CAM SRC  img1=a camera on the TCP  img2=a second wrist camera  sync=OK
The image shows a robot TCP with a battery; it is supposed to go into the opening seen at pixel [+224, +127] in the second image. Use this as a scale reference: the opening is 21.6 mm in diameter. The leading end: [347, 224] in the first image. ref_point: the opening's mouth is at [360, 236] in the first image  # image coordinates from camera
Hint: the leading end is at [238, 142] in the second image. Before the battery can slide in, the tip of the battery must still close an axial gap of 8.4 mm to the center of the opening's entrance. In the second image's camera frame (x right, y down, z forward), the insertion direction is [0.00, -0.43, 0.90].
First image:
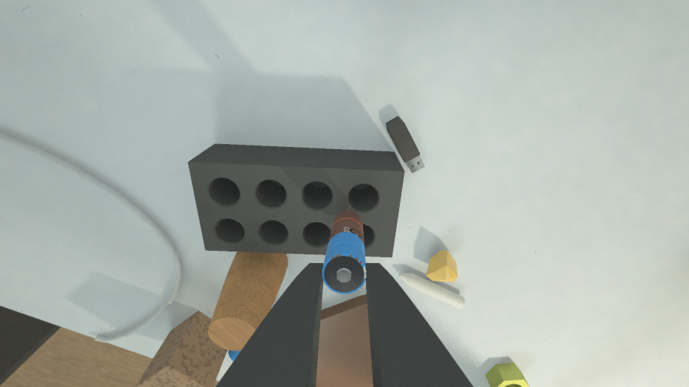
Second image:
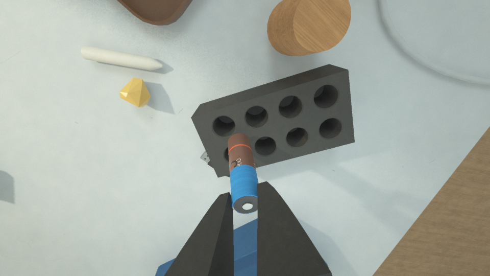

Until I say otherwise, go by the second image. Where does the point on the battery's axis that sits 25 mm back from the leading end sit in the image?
[241, 159]
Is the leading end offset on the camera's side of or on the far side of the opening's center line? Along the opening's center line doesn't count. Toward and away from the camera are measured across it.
far side
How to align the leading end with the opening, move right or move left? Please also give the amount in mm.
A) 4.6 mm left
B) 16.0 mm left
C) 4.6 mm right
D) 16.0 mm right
B
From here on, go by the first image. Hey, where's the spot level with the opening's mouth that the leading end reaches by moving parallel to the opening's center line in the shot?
[347, 218]
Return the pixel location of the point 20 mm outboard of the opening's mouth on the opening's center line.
[361, 253]
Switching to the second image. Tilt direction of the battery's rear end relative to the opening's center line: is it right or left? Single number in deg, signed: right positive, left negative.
7.7
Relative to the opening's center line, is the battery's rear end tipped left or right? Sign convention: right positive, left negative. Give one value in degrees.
7.7
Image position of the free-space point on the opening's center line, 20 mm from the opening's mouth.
[221, 135]
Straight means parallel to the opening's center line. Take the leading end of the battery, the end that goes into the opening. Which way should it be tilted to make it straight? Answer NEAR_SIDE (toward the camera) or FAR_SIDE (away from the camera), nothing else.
FAR_SIDE
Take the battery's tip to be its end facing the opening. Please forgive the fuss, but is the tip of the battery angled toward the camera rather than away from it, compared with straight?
Yes
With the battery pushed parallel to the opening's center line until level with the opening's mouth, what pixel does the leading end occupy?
[239, 138]
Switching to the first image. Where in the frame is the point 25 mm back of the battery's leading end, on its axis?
[346, 238]
